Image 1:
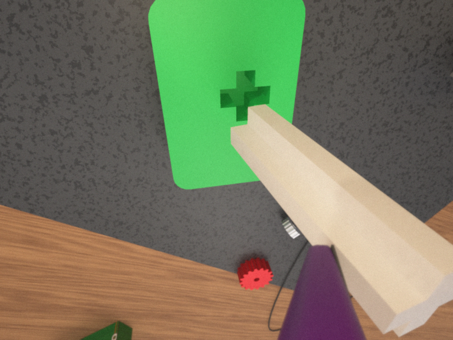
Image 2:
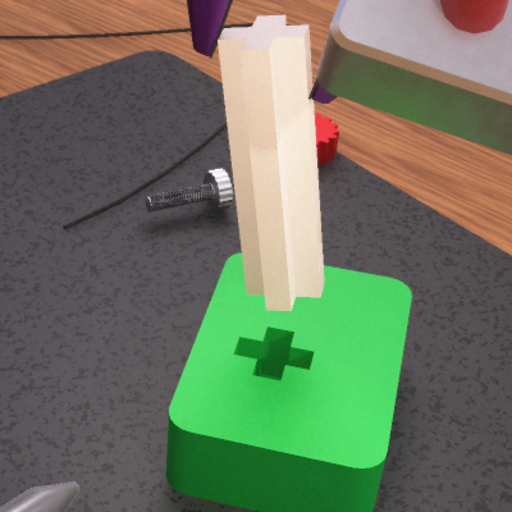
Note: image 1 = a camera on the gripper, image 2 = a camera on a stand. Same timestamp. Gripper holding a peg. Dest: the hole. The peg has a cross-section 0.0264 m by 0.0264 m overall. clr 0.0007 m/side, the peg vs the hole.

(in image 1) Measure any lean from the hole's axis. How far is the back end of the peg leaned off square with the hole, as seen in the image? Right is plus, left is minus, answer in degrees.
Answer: 10.5°

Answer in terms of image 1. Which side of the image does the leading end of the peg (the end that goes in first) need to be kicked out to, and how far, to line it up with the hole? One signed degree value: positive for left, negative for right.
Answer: -10.5°

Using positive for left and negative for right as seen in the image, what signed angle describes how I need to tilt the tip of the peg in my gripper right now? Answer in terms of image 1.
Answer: -10.5°

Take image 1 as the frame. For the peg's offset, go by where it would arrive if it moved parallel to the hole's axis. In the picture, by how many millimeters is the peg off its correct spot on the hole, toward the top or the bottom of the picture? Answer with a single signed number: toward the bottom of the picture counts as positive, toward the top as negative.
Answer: +10 mm

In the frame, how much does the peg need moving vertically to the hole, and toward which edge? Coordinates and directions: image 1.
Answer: 10 mm, toward the top edge
